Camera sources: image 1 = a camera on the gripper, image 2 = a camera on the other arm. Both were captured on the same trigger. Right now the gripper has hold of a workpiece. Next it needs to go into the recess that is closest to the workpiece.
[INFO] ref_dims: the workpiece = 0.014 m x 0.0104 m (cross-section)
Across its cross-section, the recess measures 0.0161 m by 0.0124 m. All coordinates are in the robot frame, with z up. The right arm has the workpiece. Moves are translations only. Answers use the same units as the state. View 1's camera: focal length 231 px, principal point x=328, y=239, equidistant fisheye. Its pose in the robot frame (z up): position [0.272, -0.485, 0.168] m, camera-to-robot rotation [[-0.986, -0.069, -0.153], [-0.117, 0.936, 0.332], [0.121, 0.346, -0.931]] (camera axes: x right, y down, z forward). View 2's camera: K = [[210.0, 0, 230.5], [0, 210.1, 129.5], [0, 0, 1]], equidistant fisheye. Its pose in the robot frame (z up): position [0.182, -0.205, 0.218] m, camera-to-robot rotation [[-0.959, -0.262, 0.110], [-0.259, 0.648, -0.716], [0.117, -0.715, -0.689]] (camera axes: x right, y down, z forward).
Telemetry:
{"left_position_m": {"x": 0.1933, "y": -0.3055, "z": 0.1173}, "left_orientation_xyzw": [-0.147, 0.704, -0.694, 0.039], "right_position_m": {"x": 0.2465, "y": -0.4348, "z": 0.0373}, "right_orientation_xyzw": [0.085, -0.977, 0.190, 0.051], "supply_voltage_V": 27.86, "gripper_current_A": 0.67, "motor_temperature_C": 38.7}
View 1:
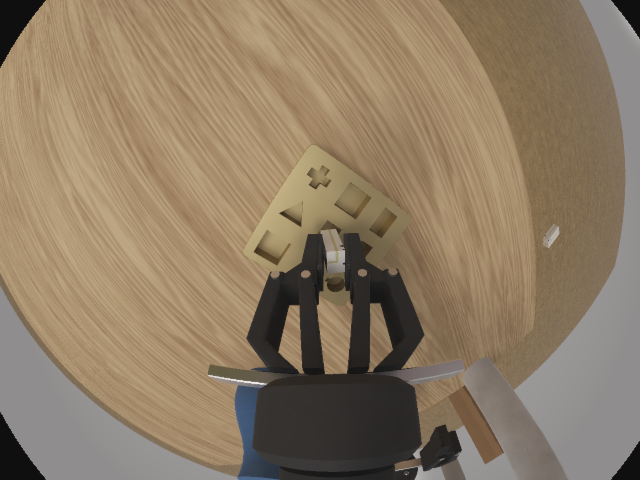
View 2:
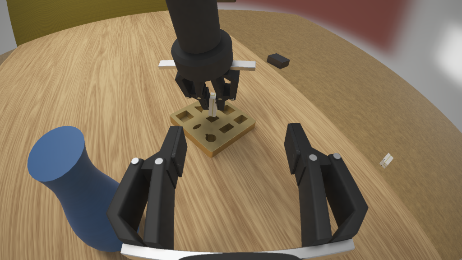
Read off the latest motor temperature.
38.7 C

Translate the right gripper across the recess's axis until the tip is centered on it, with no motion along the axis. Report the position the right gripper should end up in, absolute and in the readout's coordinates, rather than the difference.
{"x": 0.2456, "y": -0.4346, "z": 0.0373}
